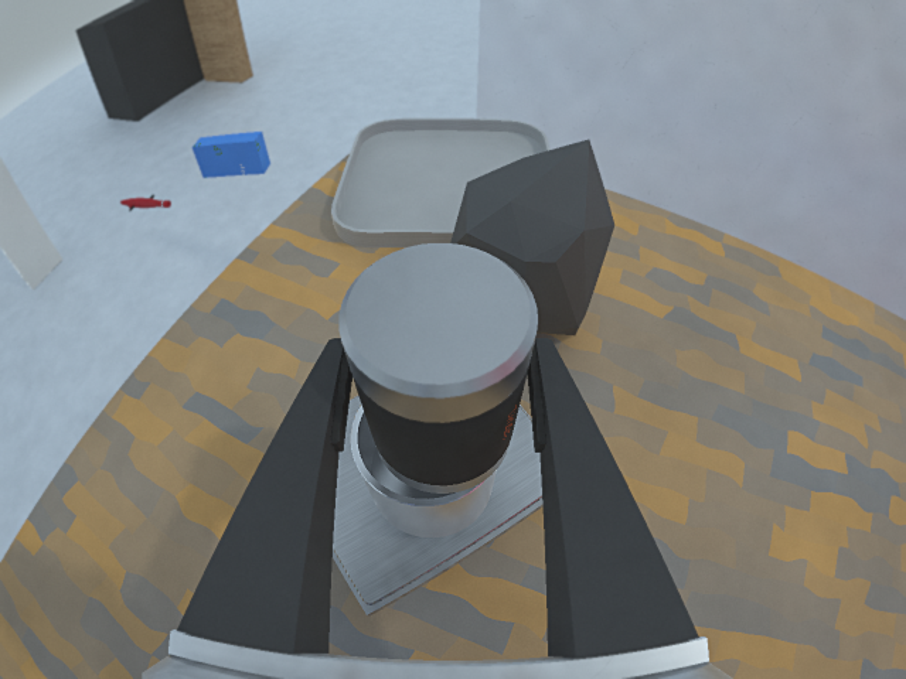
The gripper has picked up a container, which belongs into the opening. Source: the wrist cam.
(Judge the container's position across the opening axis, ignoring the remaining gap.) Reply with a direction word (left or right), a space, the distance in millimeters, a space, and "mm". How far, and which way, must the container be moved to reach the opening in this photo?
left 6 mm

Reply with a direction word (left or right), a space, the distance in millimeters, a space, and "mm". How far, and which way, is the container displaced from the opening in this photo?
right 6 mm

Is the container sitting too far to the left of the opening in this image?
No
